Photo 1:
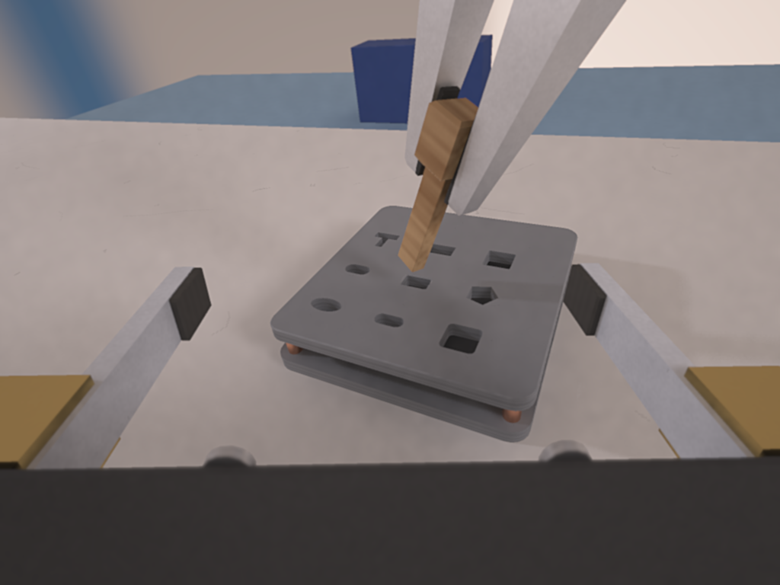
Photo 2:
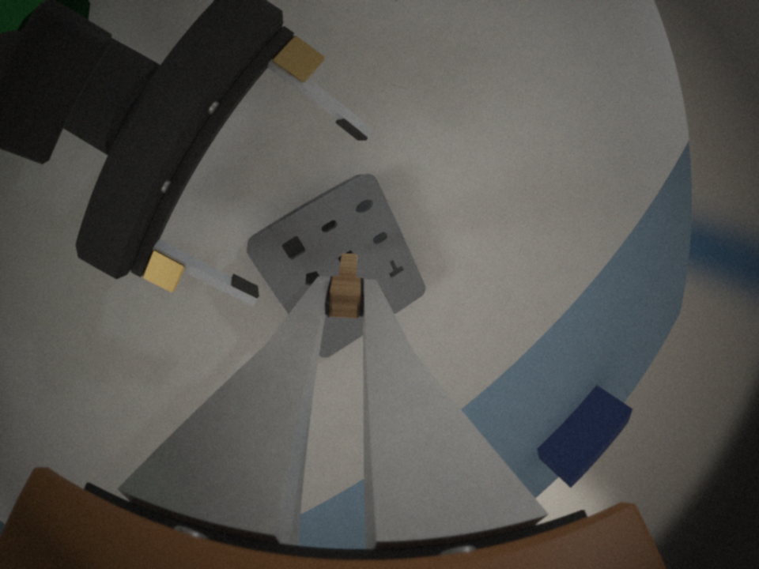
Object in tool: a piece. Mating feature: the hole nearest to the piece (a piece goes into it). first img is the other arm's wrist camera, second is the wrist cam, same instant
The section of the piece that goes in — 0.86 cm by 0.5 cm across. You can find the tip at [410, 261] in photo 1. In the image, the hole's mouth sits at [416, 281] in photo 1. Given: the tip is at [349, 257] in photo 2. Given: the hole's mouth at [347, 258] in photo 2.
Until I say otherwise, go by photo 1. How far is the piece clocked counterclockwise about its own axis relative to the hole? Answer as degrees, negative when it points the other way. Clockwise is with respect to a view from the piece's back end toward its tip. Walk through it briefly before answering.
Across its tip, its midline runs from [403, 253] to [418, 270]
Matched to the hole, that would run from [399, 255] to [422, 267]
So it's rolled about 30° clockwise
So: -30

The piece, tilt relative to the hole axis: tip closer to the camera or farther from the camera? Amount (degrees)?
Farther, 10 deg

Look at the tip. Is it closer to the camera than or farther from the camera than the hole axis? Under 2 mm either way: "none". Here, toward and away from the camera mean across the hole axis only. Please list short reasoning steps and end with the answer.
Photo 1: tip at [410, 261], hole at [416, 281]
Photo 2: tip at [349, 257], hole at [347, 258]
Let g be the gap along the axis, d the offset away from photo 1's camera, and s the offset to the right in photo 1
s ≈ -1.3 mm
In photo 1 it looks 6.5 mm out along the axis: 0.81 g + 0.59 d = 6.5
In photo 2 it looks 0.9 mm out along the axis: 0.36 g + 0.93 d + 0.1 s = 0.9
Solving: g = 10.1 mm, d = -2.8 mm
So: Closer

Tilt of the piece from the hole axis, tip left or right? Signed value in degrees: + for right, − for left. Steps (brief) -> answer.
Tip at [410, 261]
50 mm back along its center line: [461, 115]
If it were straight, that would be at [398, 98]
The difference has a component of 60.1 px right
At about 4.03 px/mm, that's 60.1 / 4.03 = 14.9 mm
Its back end leans asin(14.9 / 50) = 17° that way, so its tip points left
So: -17
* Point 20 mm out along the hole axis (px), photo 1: [412, 230]
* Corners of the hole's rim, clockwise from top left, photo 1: [406, 274], [431, 278], [425, 288], [399, 283]
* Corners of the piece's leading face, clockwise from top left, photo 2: [341, 253], [357, 254], [356, 262], [341, 261]
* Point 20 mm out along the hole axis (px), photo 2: [357, 267]
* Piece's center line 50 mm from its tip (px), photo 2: [344, 304]
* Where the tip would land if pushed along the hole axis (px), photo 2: [344, 253]
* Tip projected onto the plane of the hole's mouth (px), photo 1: [412, 286]

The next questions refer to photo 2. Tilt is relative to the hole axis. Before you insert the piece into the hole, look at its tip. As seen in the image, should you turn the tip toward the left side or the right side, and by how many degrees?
The left side, 19 degrees

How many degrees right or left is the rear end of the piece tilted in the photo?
19° left.

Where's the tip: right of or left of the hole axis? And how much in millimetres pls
Left, 1.4 mm

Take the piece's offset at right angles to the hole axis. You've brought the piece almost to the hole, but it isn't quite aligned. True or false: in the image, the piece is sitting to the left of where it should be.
True
